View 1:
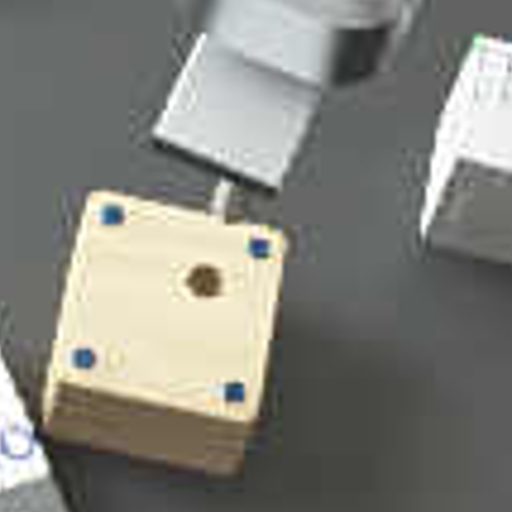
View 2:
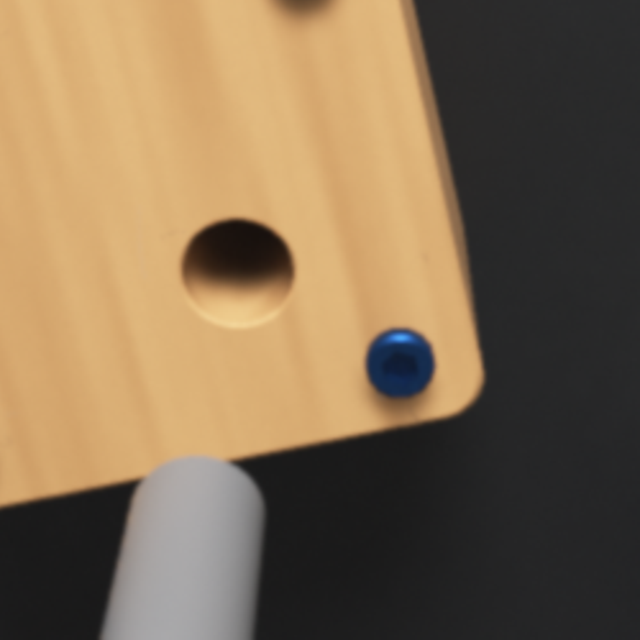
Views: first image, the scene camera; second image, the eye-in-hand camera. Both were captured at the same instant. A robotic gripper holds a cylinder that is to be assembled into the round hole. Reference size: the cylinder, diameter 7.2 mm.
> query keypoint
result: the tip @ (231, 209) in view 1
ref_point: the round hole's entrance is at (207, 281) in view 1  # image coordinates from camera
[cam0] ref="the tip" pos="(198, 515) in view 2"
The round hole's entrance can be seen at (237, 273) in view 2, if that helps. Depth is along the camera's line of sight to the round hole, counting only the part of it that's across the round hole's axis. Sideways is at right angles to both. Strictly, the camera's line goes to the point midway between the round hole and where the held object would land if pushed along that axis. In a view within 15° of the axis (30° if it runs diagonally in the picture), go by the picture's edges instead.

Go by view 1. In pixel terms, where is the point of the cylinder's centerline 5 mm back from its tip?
(235, 197)

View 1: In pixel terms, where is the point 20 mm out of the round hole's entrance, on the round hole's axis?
(222, 237)

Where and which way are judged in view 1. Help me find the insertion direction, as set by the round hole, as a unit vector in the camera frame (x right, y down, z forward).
[-0.03, 0.54, 0.84]

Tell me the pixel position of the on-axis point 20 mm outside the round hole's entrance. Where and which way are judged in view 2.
(215, 407)

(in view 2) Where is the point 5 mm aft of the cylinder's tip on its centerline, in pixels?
(189, 567)

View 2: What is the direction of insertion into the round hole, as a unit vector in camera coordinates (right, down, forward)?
[0.00, -0.28, 0.96]

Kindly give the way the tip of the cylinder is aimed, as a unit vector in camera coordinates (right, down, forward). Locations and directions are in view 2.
[0.00, -0.28, 0.96]

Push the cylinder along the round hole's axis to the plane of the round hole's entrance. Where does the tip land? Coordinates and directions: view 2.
(237, 273)

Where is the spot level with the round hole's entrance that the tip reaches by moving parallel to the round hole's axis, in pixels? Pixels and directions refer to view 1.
(207, 281)

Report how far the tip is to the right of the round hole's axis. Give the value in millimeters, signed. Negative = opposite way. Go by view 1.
0.0
